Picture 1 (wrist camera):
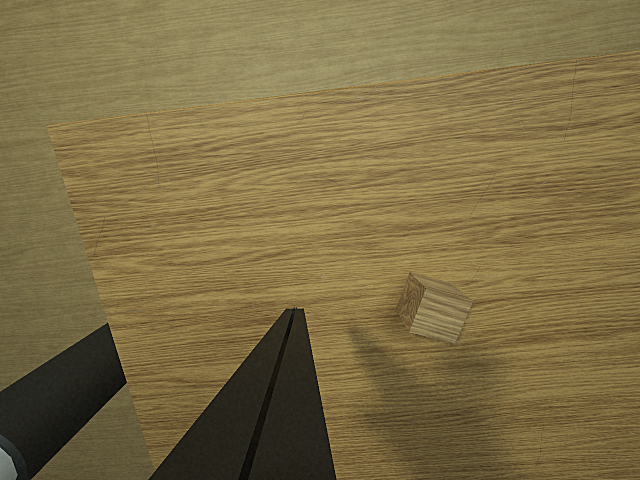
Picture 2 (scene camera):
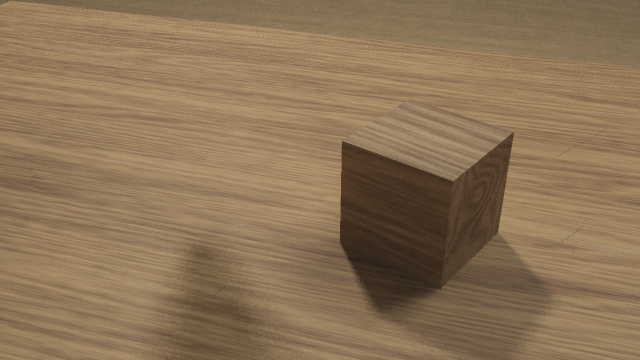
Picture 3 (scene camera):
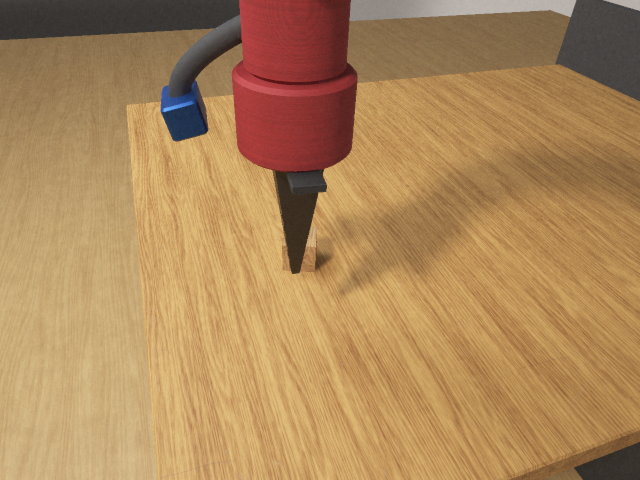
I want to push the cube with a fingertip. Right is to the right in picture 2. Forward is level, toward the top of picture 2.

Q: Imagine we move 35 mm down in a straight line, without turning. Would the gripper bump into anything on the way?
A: No
